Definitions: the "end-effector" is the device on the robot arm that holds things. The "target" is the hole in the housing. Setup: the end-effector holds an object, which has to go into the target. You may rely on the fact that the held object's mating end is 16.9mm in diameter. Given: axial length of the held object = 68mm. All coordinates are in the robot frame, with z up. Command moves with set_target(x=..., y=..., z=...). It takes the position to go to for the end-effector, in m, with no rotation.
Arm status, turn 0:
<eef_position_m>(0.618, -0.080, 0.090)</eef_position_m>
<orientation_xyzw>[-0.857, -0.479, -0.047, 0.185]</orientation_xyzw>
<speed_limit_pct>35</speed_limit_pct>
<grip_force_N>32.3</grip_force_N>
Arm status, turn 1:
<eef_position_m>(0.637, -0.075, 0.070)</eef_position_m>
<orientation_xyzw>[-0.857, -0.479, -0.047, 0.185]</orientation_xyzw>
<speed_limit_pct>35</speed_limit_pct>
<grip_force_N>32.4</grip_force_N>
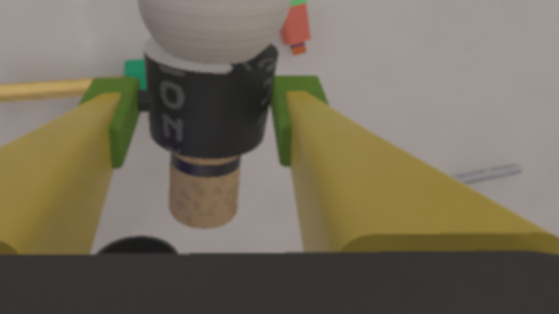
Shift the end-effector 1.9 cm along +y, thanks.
set_target(x=0.637, y=-0.056, z=0.070)
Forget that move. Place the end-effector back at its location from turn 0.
set_target(x=0.618, y=-0.080, z=0.090)
